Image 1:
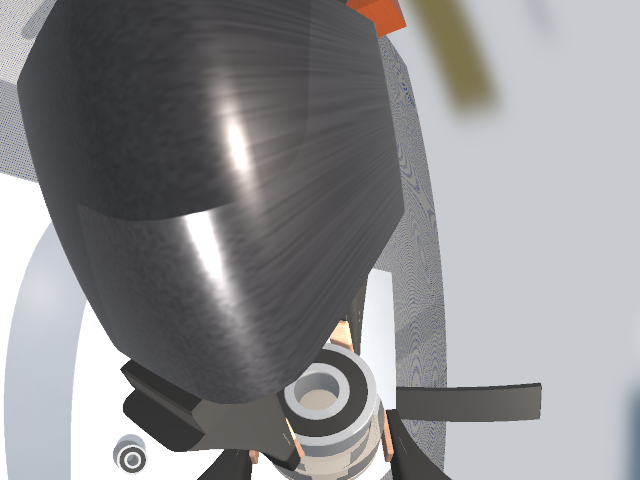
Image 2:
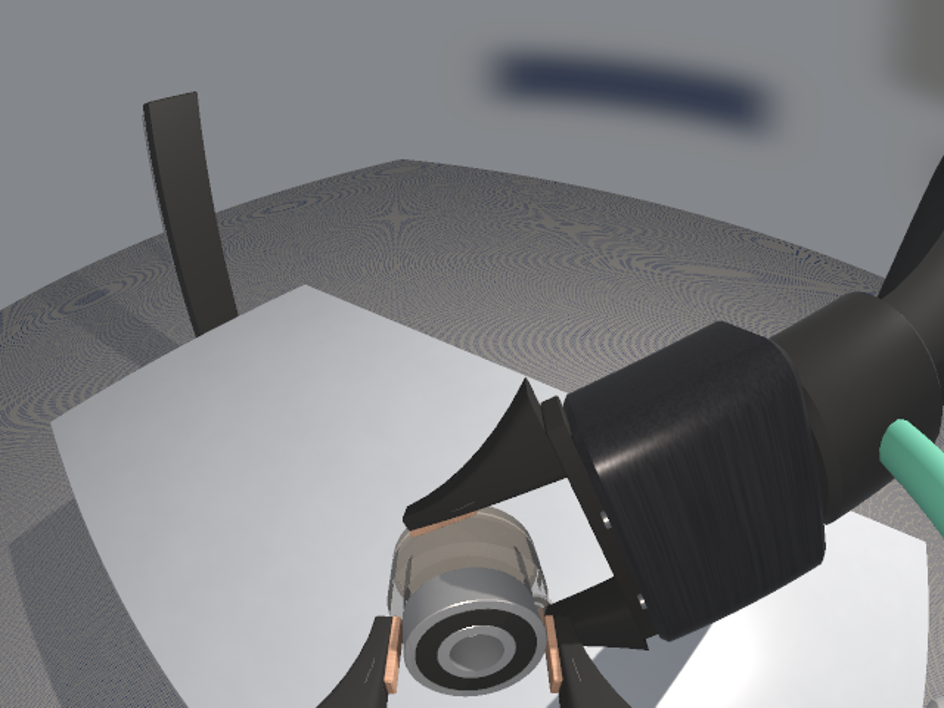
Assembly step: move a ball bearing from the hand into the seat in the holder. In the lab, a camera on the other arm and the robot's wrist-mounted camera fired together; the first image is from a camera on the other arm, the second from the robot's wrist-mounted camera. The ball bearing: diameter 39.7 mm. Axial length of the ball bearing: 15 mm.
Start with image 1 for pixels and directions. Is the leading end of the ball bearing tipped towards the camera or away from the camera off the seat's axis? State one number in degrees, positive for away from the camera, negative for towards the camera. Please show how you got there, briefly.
Leading end at [319, 406]
10 mm back along its center line: [317, 396]
If it were straight, that would be at [317, 393]
The difference has a component of 2.3 px towards the camera
At about 2.41 px/mm, that's 2.3 / 2.41 = 1.0 mm
Its rear end leans asin(1.0 / 10) = 6° that way, so its leading end points away from the camera
Answer: 6

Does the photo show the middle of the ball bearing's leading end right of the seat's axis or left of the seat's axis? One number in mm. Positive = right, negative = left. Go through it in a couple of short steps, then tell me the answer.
Leading end at [319, 406], seat at [319, 414]
Gap along the axis ≈ 6.4 mm
Pushed straight in, it lands at [319, 414]
Its miss has a component of 0.7 px right
Scale that way ≈ 2.61 px/mm
Offset = 0.7 / 2.61 = 0.3 mm
Answer: 0.3

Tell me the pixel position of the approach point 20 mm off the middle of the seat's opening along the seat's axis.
[316, 388]

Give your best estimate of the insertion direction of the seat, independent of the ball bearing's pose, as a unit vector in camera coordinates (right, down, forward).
[0.05, 0.85, 0.52]

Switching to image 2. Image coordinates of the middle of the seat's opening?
[468, 605]

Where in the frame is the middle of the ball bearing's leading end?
[469, 619]

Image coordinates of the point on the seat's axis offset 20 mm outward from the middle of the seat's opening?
[472, 651]

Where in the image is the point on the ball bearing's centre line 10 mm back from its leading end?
[474, 641]

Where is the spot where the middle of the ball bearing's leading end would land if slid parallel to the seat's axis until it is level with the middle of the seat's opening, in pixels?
[467, 605]
